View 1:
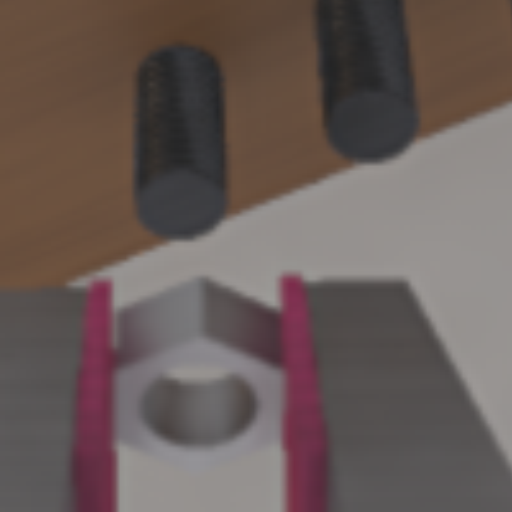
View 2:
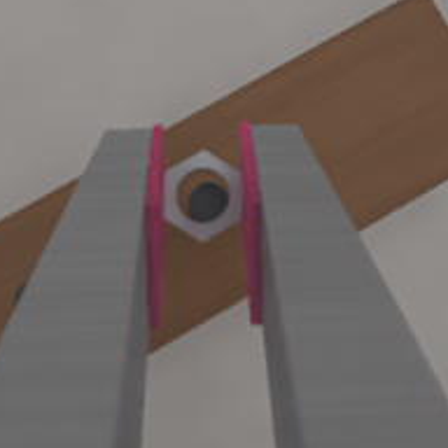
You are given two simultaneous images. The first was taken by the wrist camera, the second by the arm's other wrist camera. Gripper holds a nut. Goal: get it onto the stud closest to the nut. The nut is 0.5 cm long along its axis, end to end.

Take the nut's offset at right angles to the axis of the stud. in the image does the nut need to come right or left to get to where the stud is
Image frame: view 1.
left
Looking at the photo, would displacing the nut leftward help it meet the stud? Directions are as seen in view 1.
Yes
